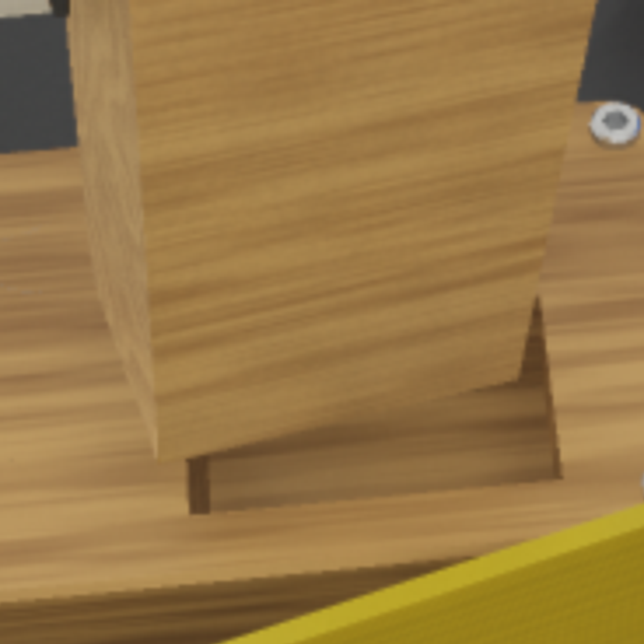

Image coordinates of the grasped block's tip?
(306, 331)
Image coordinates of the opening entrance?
(368, 402)
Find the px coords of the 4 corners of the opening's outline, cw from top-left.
(180, 328), (539, 295), (563, 479), (188, 515)
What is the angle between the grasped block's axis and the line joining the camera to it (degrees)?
35 degrees
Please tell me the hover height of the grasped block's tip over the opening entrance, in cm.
0.95 cm
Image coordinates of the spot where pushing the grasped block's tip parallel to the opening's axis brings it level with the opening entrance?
(317, 384)
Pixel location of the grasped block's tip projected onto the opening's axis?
(359, 350)
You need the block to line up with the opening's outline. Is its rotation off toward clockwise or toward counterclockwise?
It's off toward counterclockwise.
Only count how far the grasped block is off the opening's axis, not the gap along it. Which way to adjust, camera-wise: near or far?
Near.
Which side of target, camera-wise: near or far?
Far.
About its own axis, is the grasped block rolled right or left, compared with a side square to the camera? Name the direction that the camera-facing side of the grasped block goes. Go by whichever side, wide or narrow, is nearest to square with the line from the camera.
Right
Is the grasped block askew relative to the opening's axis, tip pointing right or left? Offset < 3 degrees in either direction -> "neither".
Left
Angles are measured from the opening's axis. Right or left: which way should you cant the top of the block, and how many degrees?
Left, 8 degrees
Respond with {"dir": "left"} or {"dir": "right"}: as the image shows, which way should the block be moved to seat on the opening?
{"dir": "right"}
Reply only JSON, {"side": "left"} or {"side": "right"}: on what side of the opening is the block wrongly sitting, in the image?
{"side": "left"}
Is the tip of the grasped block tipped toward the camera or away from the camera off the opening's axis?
Away
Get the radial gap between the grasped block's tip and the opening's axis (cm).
0.63 cm
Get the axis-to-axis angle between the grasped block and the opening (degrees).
9 degrees
